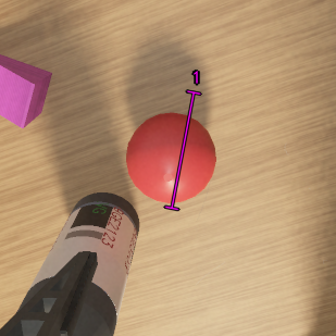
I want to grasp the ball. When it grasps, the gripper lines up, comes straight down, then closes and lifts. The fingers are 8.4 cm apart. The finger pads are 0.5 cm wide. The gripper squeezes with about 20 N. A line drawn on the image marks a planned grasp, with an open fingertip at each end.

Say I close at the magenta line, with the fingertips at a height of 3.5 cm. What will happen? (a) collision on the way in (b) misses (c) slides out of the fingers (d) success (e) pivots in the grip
d
